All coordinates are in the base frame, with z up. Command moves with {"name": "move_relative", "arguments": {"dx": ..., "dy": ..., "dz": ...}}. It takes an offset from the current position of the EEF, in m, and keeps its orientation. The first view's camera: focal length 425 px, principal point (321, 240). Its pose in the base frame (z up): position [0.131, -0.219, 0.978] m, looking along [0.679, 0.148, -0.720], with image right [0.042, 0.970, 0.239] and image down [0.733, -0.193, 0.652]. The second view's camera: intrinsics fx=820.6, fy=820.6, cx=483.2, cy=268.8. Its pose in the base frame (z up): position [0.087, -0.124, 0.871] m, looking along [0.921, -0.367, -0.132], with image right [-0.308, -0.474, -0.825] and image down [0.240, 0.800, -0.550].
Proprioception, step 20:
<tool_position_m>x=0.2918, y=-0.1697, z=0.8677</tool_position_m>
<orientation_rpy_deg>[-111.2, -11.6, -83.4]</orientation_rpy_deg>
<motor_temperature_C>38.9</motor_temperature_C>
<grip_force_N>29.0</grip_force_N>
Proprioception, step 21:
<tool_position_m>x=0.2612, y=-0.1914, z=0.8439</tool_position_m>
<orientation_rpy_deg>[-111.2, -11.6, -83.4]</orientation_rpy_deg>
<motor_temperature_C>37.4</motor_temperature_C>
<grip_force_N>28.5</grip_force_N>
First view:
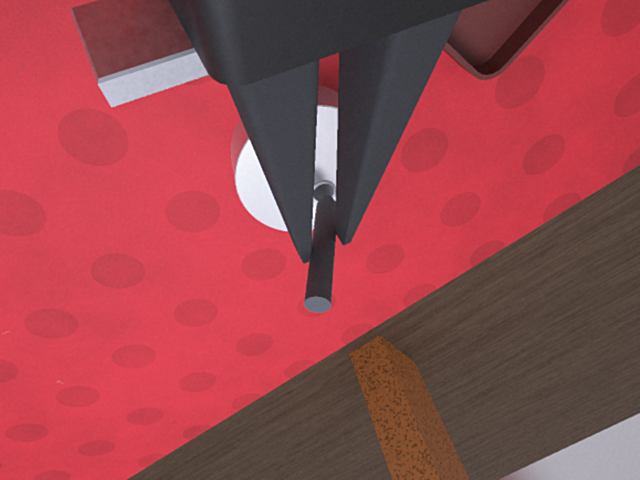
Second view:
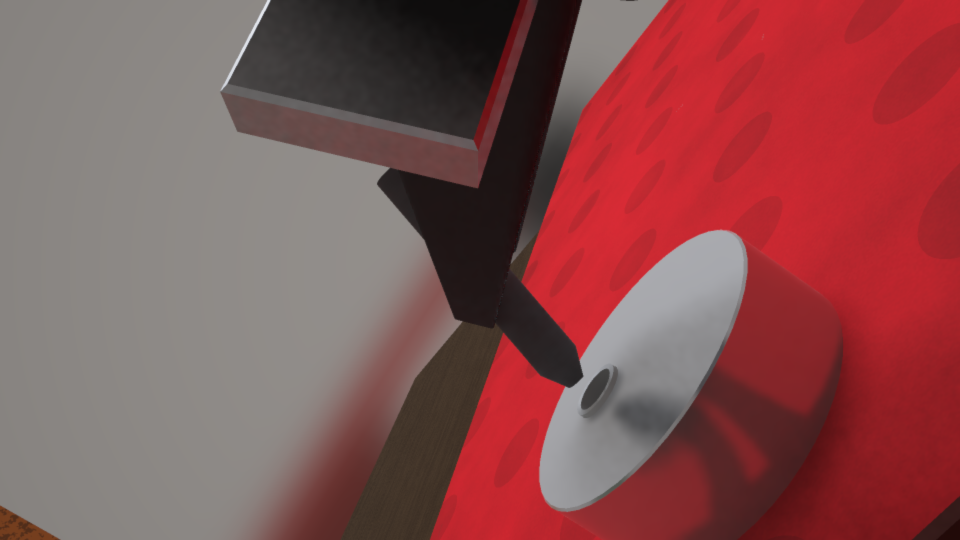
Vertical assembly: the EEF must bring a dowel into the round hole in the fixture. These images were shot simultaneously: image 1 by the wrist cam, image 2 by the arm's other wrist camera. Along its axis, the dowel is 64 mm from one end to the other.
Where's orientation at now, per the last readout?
[-111.2, -11.6, -83.4]

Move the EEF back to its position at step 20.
{"name": "move_relative", "arguments": {"dx": 0.0306, "dy": 0.0217, "dz": 0.0238}}
